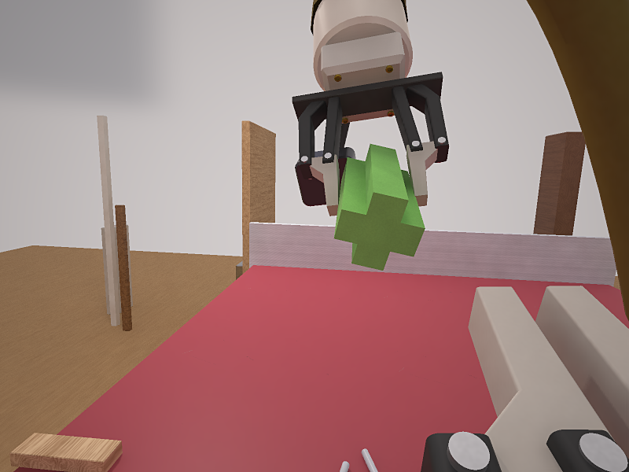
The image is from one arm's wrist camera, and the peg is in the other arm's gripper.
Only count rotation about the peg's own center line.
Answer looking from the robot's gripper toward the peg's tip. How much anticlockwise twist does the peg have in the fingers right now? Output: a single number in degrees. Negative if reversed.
21
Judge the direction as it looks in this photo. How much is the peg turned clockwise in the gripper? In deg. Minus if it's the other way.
21
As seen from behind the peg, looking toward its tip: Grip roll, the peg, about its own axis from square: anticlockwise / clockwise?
Anticlockwise
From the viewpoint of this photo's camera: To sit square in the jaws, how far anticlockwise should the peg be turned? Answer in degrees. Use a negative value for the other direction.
21
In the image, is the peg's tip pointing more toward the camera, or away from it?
Toward
